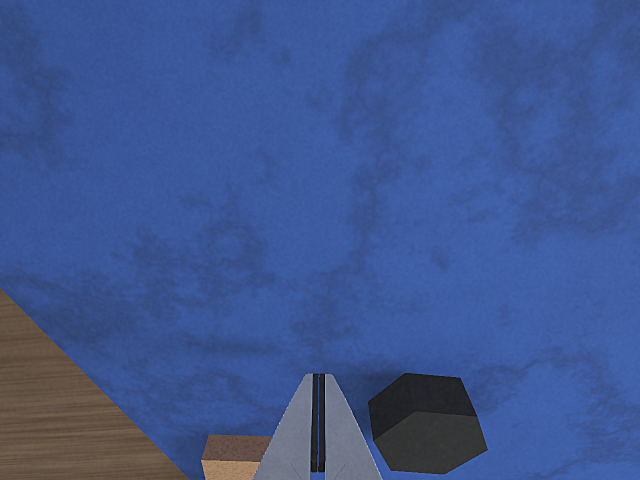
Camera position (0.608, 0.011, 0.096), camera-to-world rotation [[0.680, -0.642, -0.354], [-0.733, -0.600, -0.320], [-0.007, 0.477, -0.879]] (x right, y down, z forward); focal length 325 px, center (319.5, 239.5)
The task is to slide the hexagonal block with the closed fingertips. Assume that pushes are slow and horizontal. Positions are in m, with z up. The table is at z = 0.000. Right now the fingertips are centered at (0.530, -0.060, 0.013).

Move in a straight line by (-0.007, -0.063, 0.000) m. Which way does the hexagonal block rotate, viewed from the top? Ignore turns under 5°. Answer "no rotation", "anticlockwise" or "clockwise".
anticlockwise

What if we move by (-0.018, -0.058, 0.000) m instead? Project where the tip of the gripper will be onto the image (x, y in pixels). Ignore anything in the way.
(385, 456)
